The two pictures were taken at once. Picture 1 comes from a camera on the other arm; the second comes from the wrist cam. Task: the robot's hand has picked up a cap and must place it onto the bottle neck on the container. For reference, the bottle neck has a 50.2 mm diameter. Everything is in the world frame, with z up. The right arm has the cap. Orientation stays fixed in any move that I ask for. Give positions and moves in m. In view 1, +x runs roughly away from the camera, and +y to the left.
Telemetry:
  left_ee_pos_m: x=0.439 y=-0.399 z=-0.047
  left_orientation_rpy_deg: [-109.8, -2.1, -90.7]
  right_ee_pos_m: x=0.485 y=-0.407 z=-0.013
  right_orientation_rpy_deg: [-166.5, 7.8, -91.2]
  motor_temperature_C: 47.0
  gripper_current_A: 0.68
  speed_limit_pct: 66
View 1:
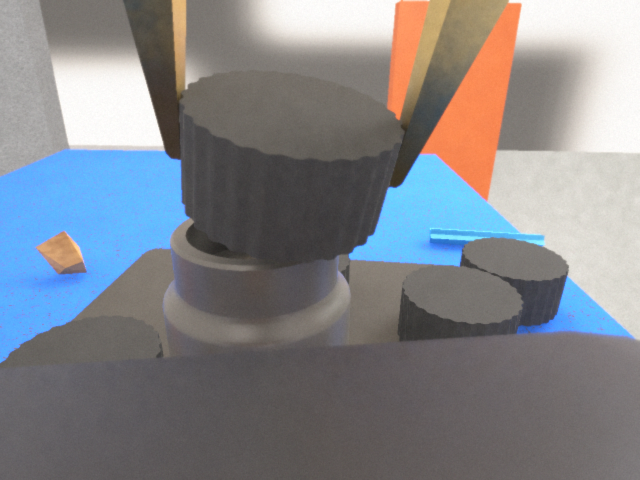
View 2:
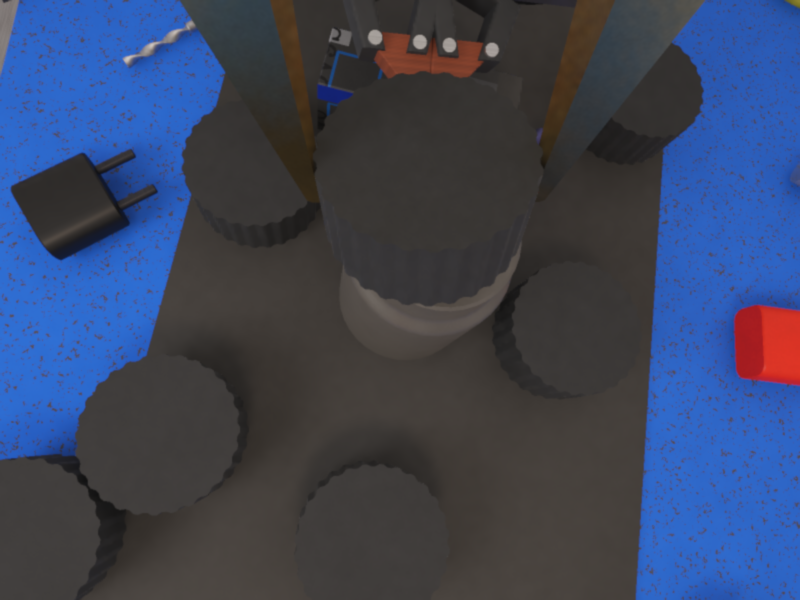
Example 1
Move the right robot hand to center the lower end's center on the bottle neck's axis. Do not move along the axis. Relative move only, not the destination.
x=0.000 y=0.008 z=0.000
